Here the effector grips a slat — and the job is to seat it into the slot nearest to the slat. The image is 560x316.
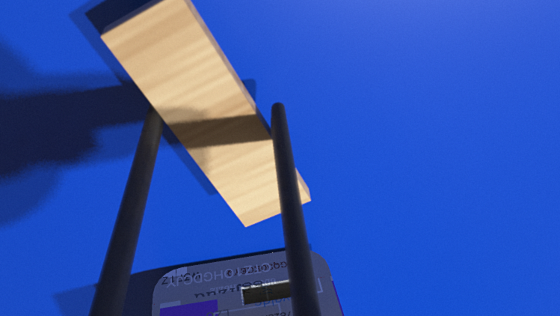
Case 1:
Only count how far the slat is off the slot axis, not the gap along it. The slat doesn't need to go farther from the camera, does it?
No, it doesn't.

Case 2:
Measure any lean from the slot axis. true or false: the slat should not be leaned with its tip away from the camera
true

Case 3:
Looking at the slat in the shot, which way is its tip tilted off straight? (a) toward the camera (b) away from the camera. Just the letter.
b

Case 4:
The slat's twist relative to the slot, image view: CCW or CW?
CW

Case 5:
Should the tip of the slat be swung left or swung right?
It should be swung left.

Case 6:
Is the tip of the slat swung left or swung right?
It's swung right.

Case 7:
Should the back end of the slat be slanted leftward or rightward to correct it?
It should be slanted rightward.

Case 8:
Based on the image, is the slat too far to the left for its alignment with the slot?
No
